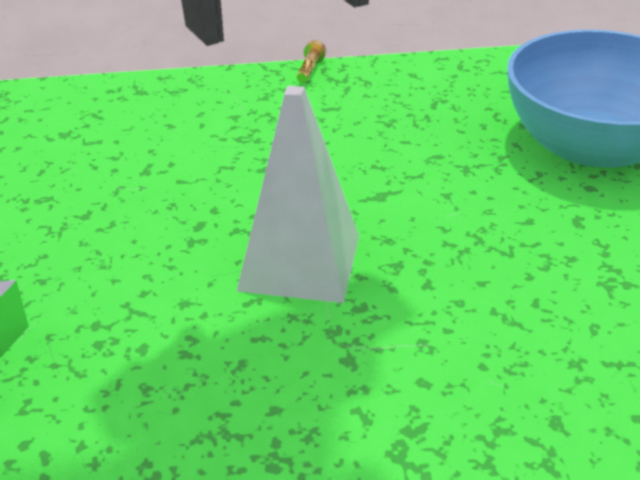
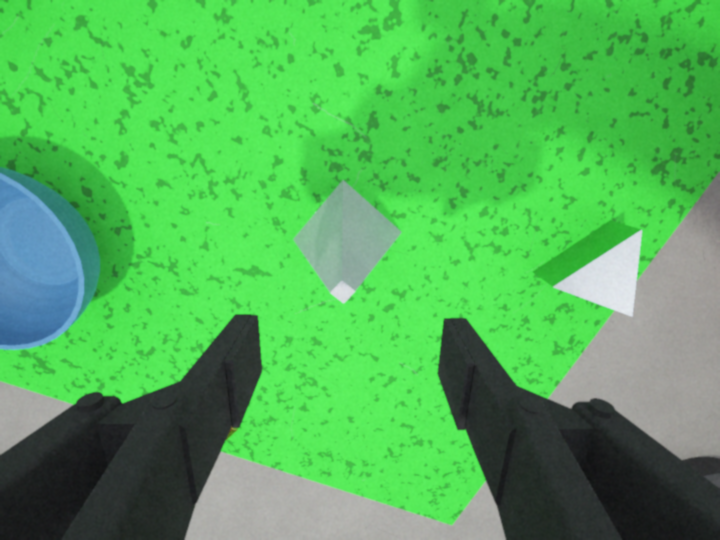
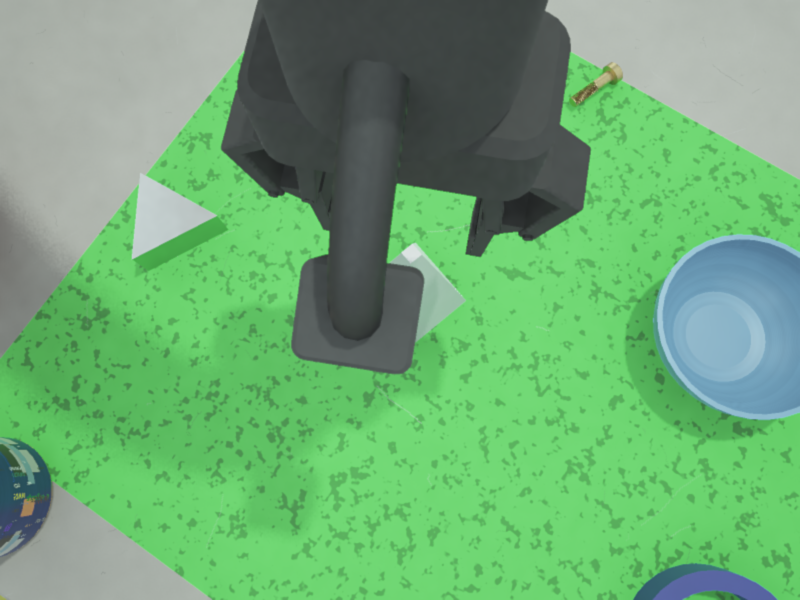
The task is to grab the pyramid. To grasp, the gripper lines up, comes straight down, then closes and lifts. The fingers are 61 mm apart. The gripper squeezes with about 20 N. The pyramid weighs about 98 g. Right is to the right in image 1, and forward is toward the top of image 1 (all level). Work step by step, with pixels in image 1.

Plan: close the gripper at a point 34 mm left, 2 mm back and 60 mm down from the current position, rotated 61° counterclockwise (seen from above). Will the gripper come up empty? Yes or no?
Open fingertips: (215, 105) and (203, 175)
Their height above the table: 75 mm
Way in: clear.
Between the pads: nothing. They close 18 mm to the side of it.
Answer: Yes
